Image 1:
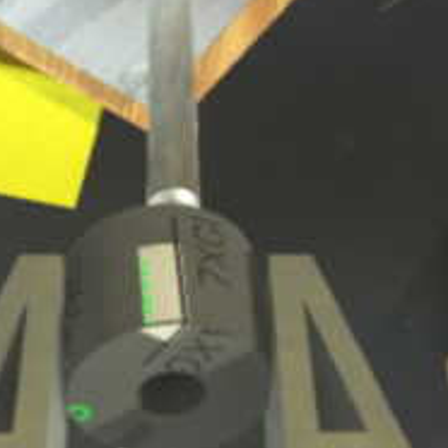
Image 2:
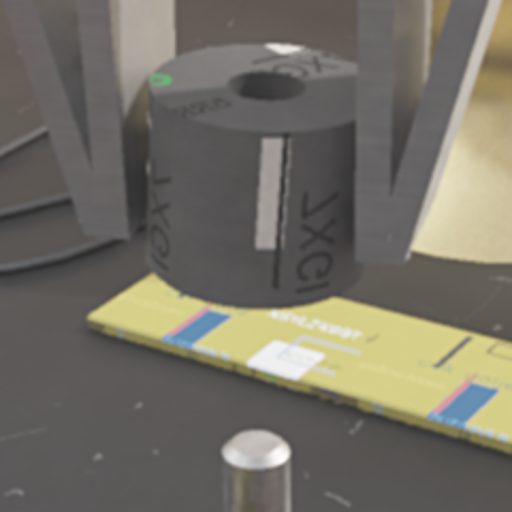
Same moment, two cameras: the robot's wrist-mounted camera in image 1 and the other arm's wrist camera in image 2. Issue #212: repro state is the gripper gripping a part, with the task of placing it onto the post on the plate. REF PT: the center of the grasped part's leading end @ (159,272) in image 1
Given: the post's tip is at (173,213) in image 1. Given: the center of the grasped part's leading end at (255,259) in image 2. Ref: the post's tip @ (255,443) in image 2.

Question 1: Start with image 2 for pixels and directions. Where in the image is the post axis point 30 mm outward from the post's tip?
(254,152)
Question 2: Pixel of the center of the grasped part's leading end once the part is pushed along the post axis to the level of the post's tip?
(255,409)
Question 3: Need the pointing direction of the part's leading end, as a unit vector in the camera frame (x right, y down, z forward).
[-0.01, 0.80, 0.60]
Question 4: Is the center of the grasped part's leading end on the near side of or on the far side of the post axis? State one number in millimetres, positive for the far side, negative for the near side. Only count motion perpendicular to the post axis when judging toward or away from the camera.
6.6
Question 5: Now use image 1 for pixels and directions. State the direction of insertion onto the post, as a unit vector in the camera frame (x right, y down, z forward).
[-0.01, -0.75, 0.66]
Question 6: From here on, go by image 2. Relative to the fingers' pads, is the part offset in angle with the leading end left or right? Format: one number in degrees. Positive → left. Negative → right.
4
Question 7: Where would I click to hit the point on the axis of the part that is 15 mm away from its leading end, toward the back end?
(264,109)
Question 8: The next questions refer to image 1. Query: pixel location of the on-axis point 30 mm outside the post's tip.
(176,402)
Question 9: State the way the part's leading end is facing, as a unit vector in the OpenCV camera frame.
[-0.08, -0.76, 0.65]
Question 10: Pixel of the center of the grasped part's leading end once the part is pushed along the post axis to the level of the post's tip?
(159,174)
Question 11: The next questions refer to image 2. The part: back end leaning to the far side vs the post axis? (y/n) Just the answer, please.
no
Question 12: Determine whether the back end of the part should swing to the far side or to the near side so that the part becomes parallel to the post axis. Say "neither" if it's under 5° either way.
neither
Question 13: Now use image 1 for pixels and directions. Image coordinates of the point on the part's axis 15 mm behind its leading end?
(169,377)
